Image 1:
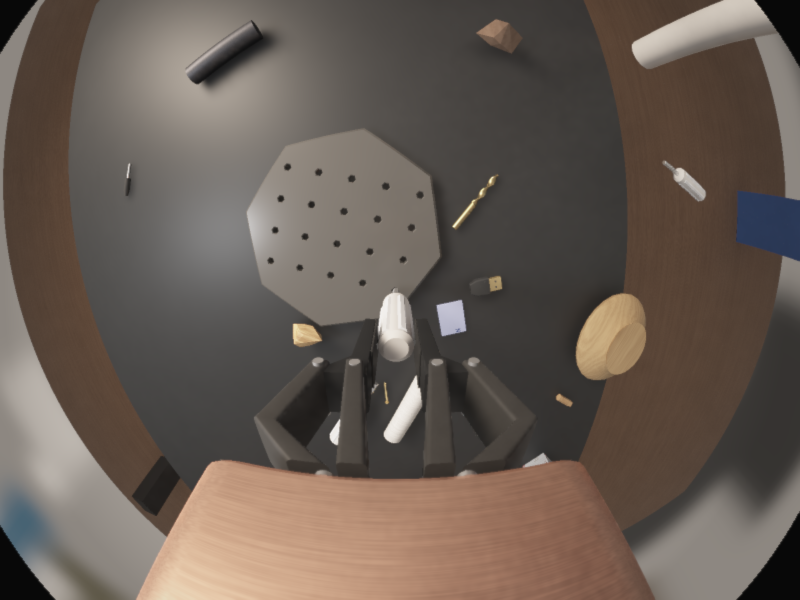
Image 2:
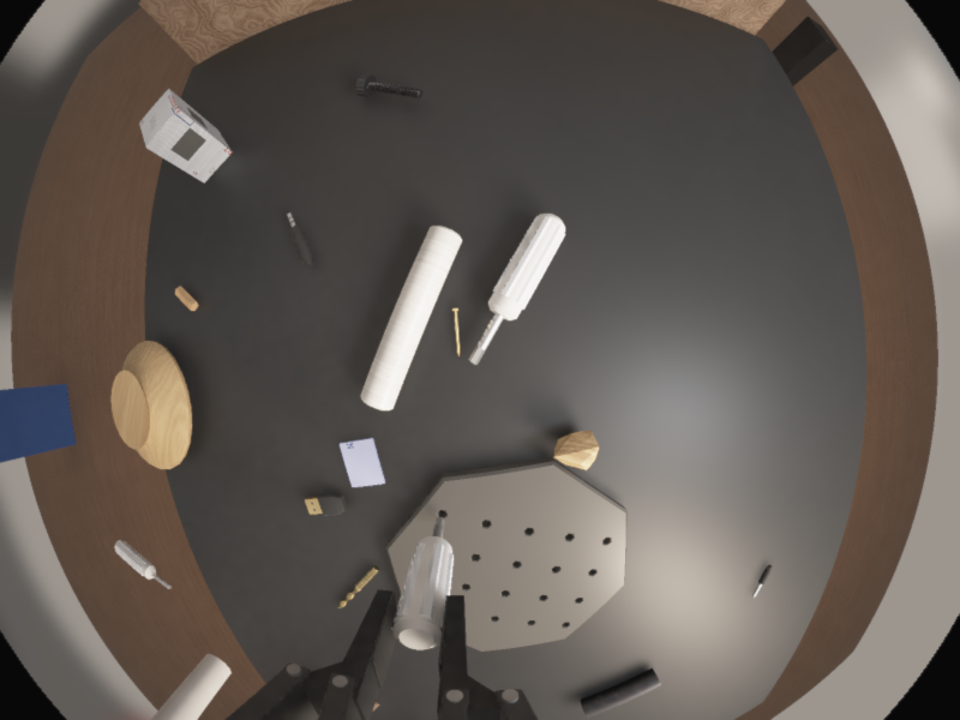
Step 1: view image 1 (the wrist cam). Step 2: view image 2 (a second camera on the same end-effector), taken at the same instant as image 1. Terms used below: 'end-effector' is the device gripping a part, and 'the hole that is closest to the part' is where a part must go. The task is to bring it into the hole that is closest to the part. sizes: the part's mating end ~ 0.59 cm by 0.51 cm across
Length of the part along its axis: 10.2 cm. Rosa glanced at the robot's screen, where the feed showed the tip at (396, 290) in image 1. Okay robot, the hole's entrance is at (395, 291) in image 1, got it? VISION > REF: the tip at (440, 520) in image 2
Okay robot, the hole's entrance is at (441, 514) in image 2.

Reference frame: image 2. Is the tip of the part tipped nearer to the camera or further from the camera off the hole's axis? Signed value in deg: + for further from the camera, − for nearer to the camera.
0
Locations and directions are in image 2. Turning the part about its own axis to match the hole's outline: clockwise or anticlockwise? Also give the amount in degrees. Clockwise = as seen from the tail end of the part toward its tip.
Unclear from this view: somewhere between 30° clockwise and 6° anticlockwise. I'd look again from closer, or from another side.
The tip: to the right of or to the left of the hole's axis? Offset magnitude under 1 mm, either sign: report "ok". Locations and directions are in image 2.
ok
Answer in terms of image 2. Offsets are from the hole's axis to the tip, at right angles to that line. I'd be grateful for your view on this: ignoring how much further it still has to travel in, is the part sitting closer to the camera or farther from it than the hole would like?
farther
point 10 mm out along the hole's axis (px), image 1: (395, 294)
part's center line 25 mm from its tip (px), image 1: (396, 300)
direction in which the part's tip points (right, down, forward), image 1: [0.00, -0.29, 0.96]
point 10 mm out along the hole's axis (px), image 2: (440, 521)
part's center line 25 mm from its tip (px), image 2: (436, 540)
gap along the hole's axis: 5 mm
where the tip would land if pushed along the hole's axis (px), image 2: (441, 516)
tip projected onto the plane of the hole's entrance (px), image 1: (396, 289)
